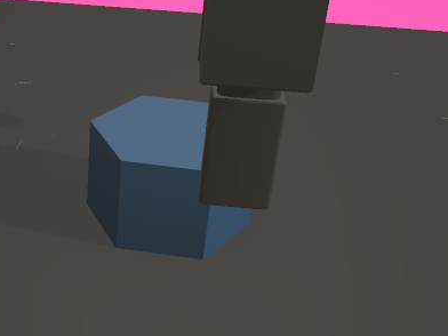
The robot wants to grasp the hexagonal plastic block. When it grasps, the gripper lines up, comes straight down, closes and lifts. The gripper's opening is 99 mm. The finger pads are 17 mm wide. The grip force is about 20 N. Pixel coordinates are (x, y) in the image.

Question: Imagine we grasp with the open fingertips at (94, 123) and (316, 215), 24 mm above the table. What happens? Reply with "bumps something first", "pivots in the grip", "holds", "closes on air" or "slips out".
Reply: holds
